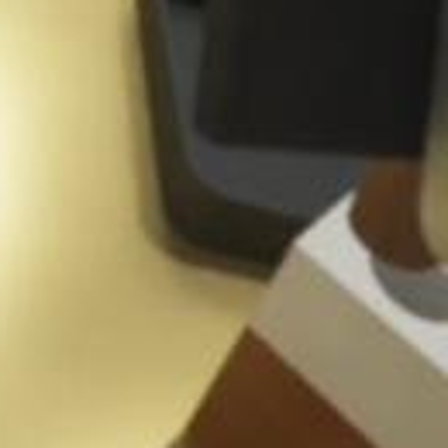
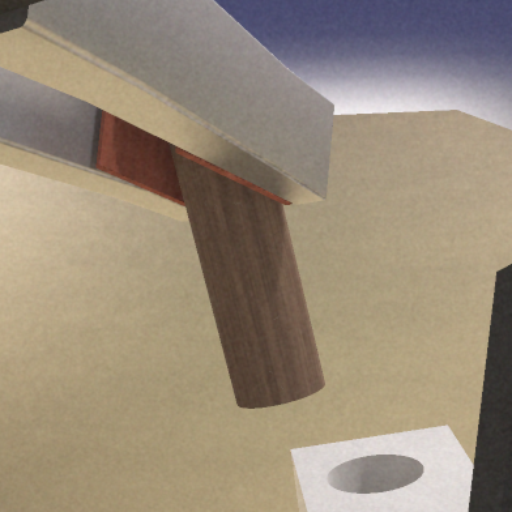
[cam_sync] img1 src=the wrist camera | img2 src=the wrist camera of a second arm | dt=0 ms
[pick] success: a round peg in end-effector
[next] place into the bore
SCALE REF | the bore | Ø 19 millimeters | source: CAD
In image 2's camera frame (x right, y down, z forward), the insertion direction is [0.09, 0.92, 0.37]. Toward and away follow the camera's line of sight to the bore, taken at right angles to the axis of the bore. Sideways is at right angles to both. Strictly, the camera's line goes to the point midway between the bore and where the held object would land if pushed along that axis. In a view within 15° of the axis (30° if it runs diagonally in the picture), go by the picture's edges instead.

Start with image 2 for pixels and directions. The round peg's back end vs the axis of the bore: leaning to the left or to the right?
left
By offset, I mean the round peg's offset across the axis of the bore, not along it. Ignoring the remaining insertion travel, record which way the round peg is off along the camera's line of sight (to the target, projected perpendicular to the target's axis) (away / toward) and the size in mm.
Away, 5 mm
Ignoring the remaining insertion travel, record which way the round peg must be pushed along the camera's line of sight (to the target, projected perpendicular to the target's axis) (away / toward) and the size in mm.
Toward, 5 mm
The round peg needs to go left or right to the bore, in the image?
Right
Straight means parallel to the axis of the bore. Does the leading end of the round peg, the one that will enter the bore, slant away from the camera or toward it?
toward
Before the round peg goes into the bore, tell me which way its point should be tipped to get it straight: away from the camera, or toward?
Away
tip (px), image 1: (396, 230)
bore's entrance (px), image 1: (415, 280)
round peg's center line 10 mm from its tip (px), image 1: (416, 186)
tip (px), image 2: (281, 393)
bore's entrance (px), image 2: (375, 473)
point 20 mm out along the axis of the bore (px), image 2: (364, 375)
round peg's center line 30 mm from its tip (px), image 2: (242, 239)
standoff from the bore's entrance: 17 mm
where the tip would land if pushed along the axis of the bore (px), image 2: (292, 474)
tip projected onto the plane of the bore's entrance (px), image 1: (353, 297)
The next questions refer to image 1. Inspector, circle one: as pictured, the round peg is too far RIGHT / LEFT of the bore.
Left
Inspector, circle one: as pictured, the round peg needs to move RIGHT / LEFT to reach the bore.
Right
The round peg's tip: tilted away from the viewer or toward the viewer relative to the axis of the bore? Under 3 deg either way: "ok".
away
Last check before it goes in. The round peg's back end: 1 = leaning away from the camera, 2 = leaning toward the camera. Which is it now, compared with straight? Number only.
2
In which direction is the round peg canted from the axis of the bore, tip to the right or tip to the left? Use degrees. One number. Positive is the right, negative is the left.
6.0
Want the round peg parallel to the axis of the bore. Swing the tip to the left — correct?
yes
